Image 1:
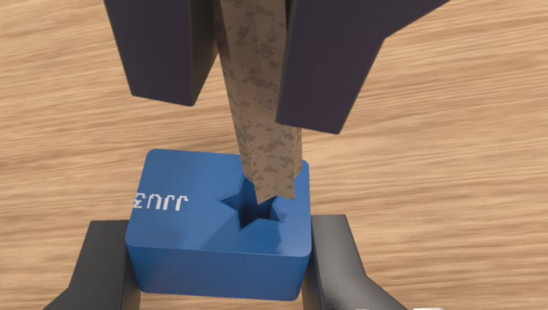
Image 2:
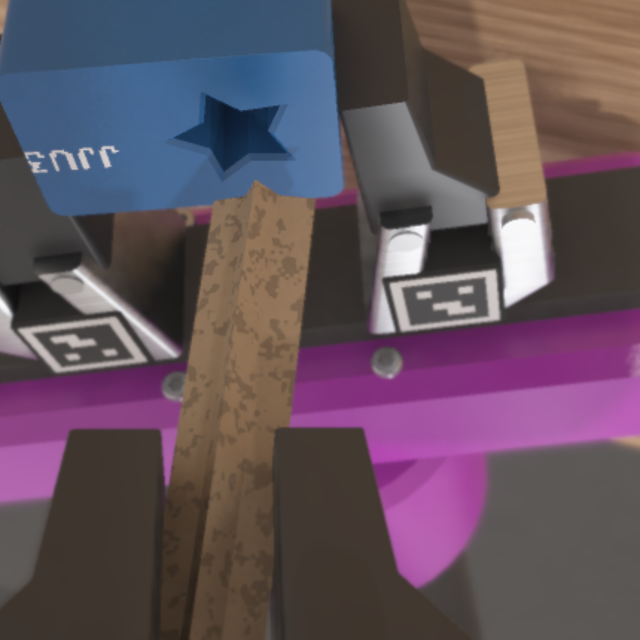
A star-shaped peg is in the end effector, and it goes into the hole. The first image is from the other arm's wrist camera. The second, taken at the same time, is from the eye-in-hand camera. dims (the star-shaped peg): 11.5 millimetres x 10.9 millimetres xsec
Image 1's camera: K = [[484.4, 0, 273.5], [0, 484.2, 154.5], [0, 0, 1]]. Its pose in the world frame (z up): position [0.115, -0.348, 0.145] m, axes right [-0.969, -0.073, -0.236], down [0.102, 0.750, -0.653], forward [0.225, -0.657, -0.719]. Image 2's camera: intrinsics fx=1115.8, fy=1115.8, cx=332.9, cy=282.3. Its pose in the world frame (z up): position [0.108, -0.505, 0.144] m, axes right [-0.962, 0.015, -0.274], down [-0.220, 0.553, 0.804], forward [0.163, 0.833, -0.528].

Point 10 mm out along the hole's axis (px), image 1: (256, 171)
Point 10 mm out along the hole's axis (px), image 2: (233, 206)
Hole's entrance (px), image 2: (234, 137)
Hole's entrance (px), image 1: (253, 201)
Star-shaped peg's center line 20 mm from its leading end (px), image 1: (266, 115)
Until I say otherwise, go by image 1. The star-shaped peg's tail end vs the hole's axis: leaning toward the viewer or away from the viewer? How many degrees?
Toward, 7°
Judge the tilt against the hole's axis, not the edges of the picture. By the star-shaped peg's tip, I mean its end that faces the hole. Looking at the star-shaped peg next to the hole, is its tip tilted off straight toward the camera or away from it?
Its tip is tilted off away from the camera.
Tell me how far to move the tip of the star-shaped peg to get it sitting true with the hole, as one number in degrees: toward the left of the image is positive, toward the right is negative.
8°
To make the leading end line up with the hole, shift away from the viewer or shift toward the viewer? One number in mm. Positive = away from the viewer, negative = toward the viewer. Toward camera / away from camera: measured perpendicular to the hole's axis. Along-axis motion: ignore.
1.3
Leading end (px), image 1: (274, 181)
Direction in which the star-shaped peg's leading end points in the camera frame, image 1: [0.06, 0.57, 0.82]
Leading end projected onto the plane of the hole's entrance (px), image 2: (267, 143)
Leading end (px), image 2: (268, 207)
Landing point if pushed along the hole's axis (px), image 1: (270, 208)
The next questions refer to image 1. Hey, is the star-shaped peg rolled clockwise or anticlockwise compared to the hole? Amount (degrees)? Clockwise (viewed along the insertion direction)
Clockwise, 11°
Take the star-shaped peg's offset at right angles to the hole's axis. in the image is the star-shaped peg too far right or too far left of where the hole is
too far right
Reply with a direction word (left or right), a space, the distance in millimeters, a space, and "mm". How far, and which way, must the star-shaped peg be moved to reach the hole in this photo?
left 3.7 mm
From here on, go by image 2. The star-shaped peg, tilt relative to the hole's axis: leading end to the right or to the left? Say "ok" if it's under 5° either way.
Right
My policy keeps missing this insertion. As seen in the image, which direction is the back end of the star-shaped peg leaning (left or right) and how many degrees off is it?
Left, 7 degrees
